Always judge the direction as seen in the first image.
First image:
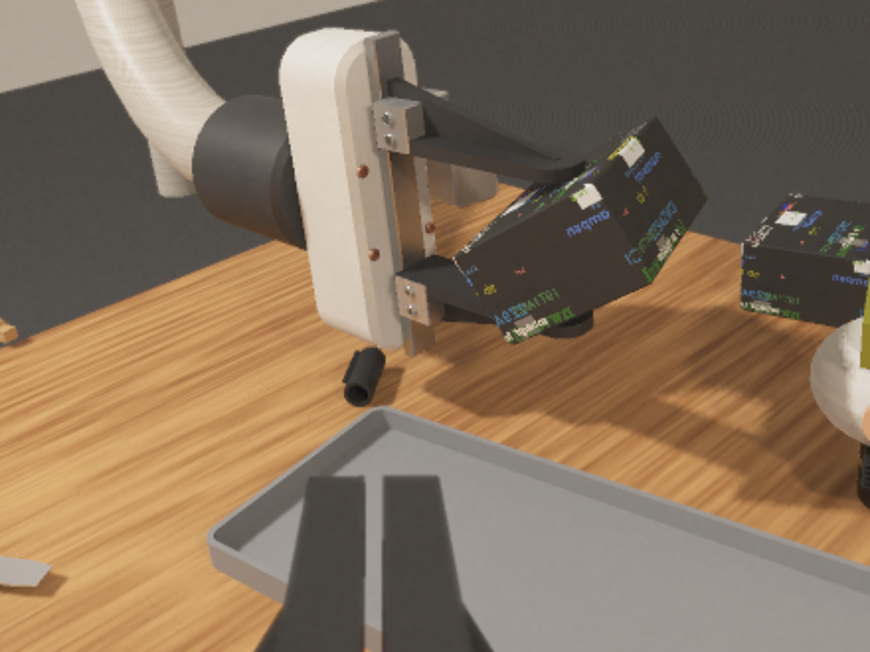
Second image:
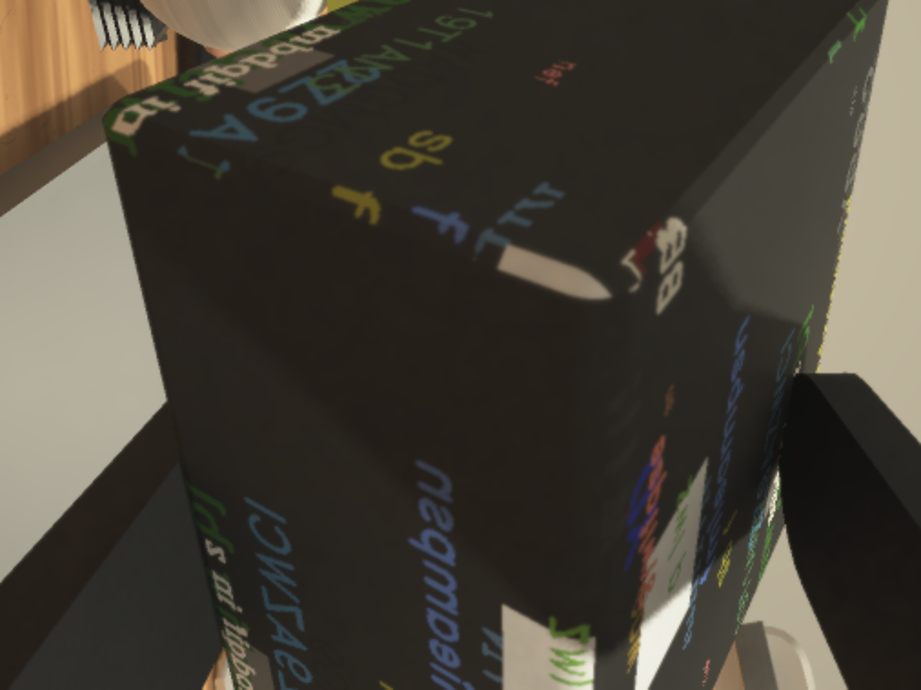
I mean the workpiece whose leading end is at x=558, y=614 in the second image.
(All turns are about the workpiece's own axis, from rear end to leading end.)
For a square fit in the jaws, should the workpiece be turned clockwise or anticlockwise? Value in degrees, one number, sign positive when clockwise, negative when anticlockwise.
31.4
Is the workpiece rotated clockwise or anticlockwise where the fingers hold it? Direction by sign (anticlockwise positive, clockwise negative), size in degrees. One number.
31.4
